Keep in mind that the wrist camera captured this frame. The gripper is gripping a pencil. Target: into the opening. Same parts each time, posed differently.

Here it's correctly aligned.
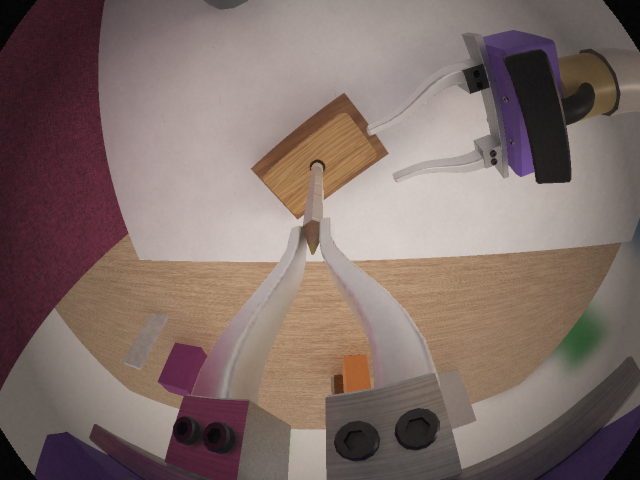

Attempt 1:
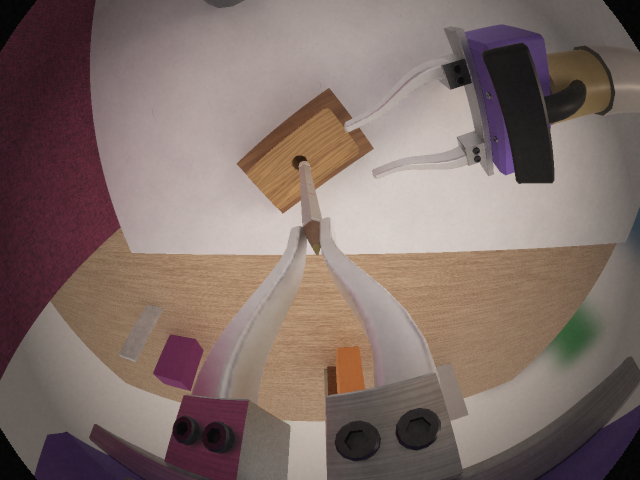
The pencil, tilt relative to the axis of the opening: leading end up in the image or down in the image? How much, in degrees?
down, 1°
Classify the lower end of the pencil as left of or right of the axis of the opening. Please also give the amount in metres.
right, 0.0047 m
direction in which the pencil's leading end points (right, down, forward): [-0.09, -0.51, 0.85]
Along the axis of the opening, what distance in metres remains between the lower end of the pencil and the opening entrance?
Can't tell exactly from nearly end-on: about 0.0020 to 0.0260 m. A side view would settle it.

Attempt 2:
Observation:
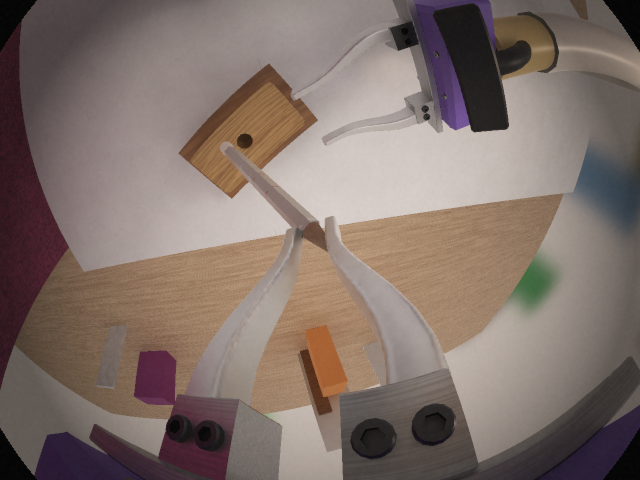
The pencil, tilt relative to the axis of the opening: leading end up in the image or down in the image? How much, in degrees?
up, 8°
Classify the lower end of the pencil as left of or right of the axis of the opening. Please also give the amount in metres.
left, 0.0162 m
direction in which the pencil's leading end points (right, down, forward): [-0.59, -0.58, 0.56]
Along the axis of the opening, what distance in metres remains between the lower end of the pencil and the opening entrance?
Can't tell exactly from nearly end-on: about 0.0150 to 0.0390 m. A side view would settle it.

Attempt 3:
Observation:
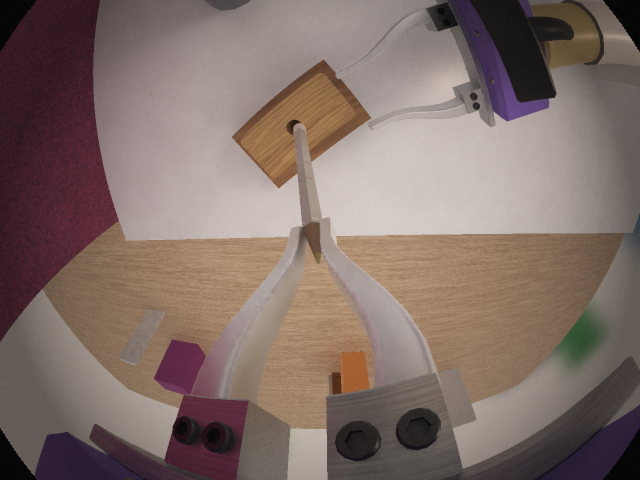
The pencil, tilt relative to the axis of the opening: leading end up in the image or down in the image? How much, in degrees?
up, 17°
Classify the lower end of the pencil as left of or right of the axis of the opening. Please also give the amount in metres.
right, 0.0061 m
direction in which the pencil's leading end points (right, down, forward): [-0.12, -0.73, 0.67]
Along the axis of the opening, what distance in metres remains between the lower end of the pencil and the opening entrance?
Can't tell exactly from nearly end-on: about 0.0110 to 0.0340 m. A side view would settle it.

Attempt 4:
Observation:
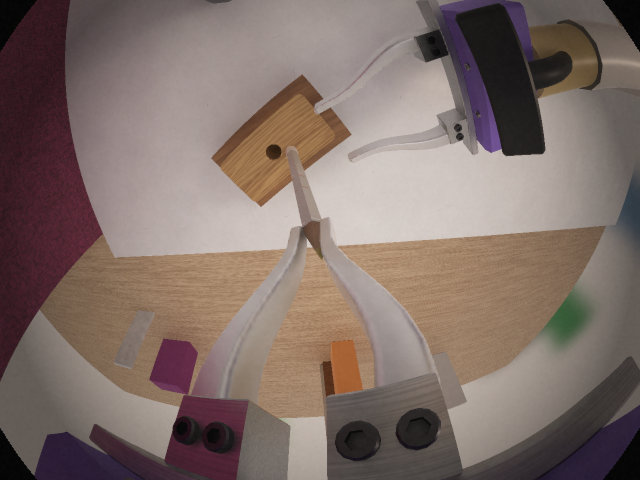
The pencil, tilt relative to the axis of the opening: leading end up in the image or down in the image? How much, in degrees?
up, 5°
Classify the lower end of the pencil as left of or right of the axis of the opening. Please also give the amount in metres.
right, 0.0166 m
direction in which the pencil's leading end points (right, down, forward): [-0.19, -0.60, 0.77]
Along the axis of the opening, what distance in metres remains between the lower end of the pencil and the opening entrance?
Can't tell exactly from nearly end-on: about 0.0000 to 0.0210 m. A side view would settle it.

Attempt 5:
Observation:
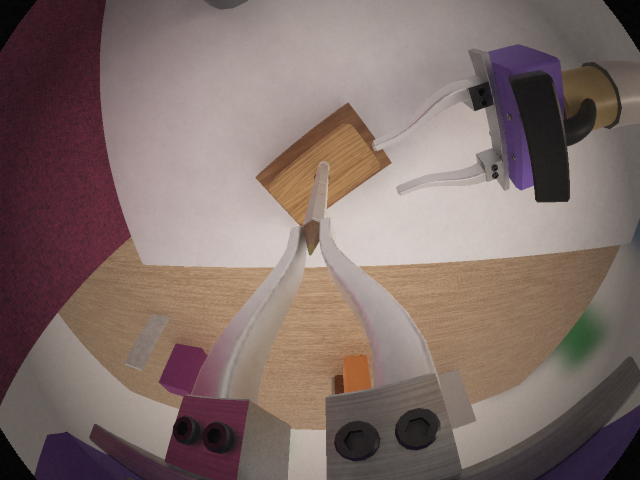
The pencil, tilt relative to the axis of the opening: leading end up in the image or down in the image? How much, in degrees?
up, 1°
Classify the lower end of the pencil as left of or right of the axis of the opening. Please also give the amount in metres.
right, 0.0020 m
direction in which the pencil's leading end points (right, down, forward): [0.05, -0.51, 0.86]
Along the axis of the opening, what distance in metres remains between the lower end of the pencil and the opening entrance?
Can't tell exactly from nearly end-on: about 0.0000 to 0.0230 m. A side view would settle it.

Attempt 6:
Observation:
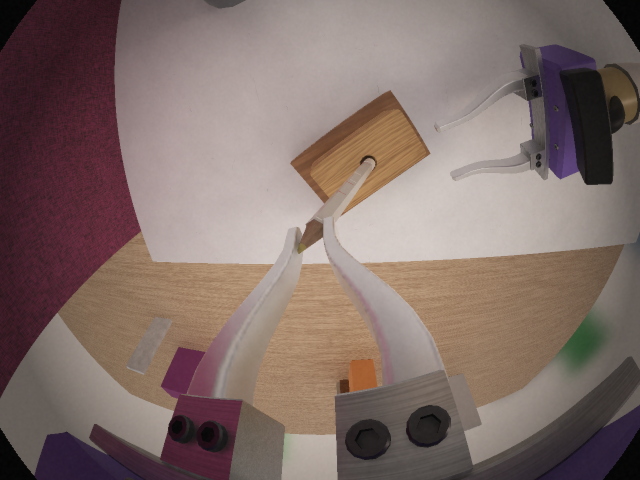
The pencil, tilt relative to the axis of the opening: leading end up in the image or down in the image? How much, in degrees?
up, 4°
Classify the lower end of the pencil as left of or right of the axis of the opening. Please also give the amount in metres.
right, 0.0008 m
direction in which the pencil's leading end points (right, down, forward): [0.37, -0.51, 0.78]
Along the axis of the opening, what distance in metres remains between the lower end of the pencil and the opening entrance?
Can't tell exactly from nearly end-on: about 0.0000 to 0.0220 m. A side view would settle it.

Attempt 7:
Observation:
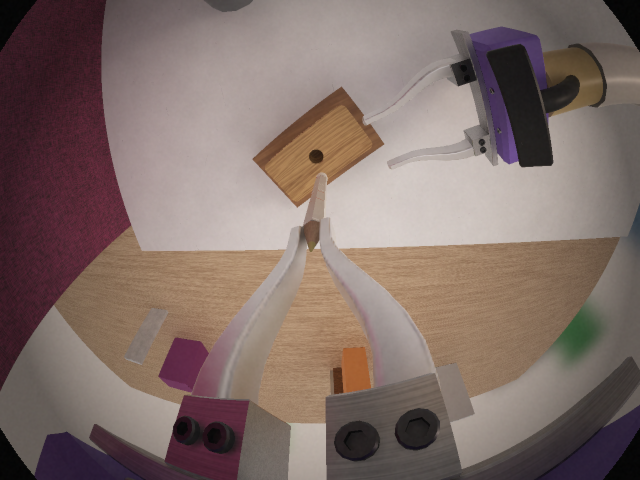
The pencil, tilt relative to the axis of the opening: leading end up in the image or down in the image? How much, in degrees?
down, 6°
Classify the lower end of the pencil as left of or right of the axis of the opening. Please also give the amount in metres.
right, 0.0056 m
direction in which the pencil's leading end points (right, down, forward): [0.04, -0.44, 0.90]
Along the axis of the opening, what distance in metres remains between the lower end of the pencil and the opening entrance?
Can't tell exactly from nearly end-on: about 0.0160 to 0.0410 m. A side view would settle it.
